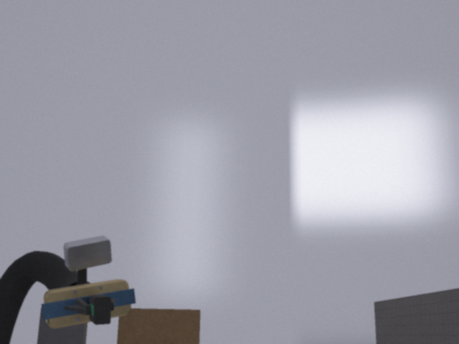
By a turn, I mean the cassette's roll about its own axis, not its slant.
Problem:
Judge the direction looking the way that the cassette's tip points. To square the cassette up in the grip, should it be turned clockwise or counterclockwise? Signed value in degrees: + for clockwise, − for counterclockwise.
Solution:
7.3
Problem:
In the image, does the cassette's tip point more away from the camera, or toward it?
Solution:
Toward
